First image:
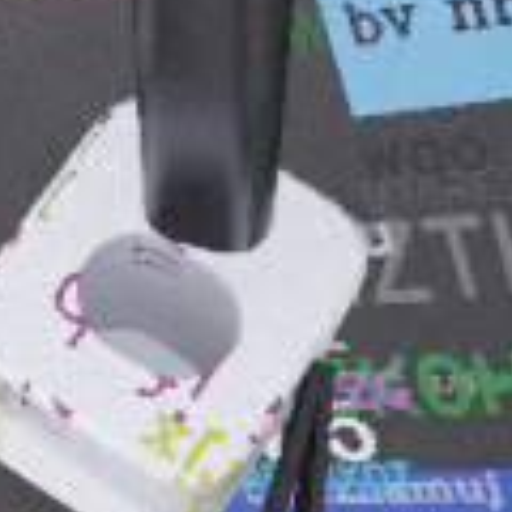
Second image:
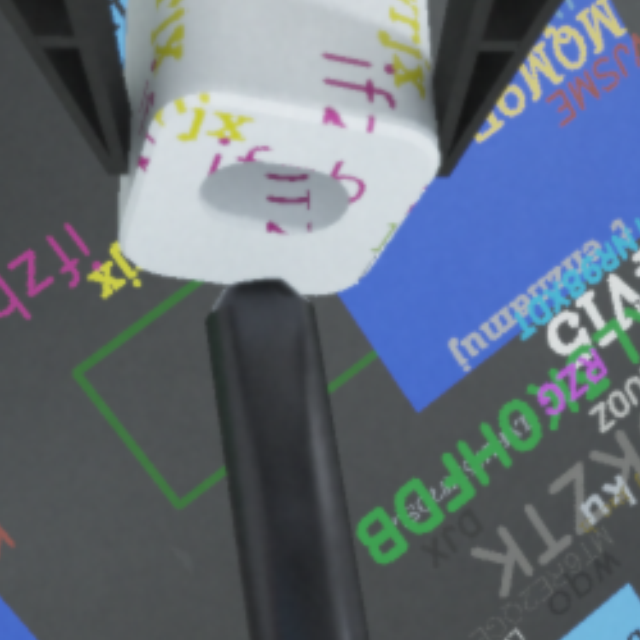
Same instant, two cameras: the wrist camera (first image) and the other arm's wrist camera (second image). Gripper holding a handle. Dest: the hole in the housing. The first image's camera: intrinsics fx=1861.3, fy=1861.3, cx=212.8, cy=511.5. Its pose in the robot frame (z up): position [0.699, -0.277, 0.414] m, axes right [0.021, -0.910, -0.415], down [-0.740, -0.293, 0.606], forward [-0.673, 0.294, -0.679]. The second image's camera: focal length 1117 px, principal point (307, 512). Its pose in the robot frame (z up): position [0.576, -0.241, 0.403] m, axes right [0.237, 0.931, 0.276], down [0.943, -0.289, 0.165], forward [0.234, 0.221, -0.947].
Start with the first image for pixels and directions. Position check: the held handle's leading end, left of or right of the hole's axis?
Right
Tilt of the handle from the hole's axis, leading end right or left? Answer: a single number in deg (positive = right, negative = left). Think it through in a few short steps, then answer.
Leading end at (208, 227)
30 mm back along its center line: (211, 81)
If it were straight, that would be at (241, 110)
The difference has a component of 36.5 px left
At about 10.31 px/mm, that's 36.5 / 10.31 = 3.5 mm
Its rear end leans asin(3.5 / 30) = 7° that way, so its leading end points right
So: 7
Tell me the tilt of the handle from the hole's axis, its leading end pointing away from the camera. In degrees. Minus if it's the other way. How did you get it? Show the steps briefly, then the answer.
If it were straight, the handle would be seen about 23° from end-on
It's seen about 28° from end-on
Its rear end leans 28 - 23 = 5° away from the camera, so its leading end points toward the camera
So: -5
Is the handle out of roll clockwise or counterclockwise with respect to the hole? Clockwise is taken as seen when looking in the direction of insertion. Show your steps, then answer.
Across its leading end, its midline runs from (169, 217) to (246, 236)
Matched to the hole, that would run from (174, 208) to (241, 246)
So it's rolled about 18° counterclockwise
So: Counterclockwise
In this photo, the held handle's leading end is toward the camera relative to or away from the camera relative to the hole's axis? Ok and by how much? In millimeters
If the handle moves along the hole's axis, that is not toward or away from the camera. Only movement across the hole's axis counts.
Away, 7.2 mm
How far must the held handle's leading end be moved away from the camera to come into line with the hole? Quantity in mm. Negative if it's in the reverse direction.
-7.2
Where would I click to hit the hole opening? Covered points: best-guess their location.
(159, 305)
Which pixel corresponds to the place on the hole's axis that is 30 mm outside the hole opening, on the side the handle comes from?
(184, 205)
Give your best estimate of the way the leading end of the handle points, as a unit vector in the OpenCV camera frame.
[-0.01, 0.33, 0.94]
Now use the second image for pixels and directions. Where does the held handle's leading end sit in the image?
(255, 289)
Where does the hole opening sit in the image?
(274, 200)
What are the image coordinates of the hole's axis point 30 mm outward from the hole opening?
(279, 408)
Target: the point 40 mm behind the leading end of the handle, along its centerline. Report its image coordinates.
(299, 576)
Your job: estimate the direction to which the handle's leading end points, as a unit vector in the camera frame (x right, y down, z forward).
[-0.15, -0.96, 0.25]
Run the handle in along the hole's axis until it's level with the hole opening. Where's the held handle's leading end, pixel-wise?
(254, 231)
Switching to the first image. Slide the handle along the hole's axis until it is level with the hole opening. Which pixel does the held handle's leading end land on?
(199, 256)
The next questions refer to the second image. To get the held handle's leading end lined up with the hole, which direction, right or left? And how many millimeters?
Right, 2.7 mm
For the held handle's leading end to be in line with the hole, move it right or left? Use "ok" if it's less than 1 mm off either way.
Right
